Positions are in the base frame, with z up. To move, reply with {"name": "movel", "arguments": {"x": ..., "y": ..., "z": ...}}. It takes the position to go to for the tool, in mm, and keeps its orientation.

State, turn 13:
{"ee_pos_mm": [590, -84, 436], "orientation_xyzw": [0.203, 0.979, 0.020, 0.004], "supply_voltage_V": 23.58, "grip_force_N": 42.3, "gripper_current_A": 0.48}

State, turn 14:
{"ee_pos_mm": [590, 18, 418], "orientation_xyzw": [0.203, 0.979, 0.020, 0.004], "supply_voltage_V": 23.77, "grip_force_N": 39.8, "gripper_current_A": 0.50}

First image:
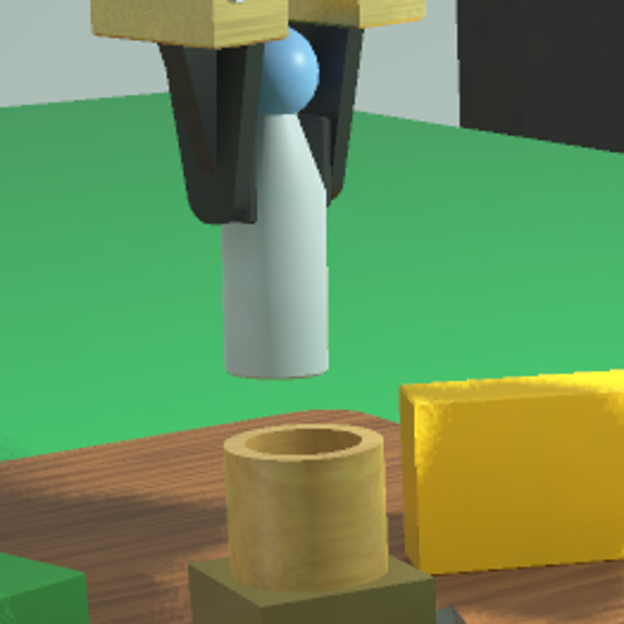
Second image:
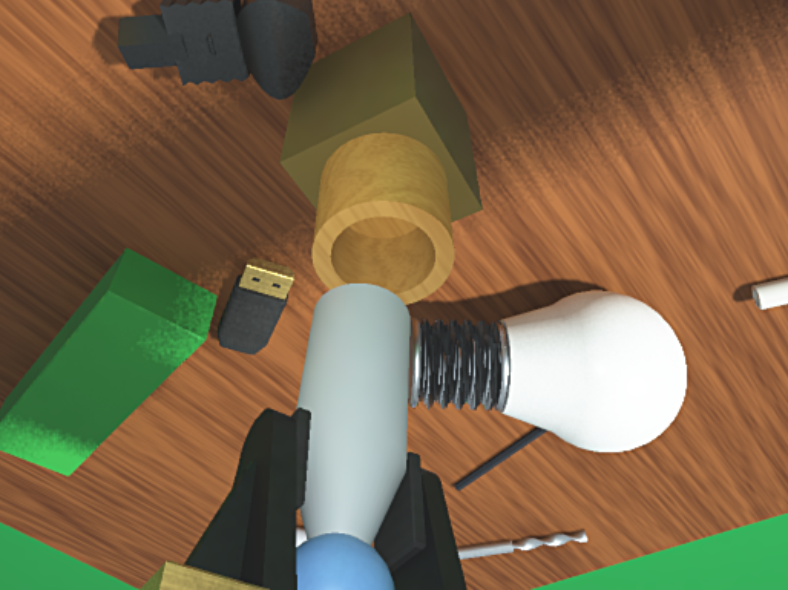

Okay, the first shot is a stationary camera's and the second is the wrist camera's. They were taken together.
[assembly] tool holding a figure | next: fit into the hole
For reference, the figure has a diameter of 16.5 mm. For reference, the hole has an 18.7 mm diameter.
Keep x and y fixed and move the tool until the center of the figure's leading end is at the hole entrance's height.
{"name": "movel", "arguments": {"x": 590, "y": 18, "z": 407}}
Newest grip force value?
39.8 N
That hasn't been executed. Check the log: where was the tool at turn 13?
[590, -84, 436]
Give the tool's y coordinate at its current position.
18 mm
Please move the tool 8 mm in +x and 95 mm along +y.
{"name": "movel", "arguments": {"x": 598, "y": 113, "z": 418}}
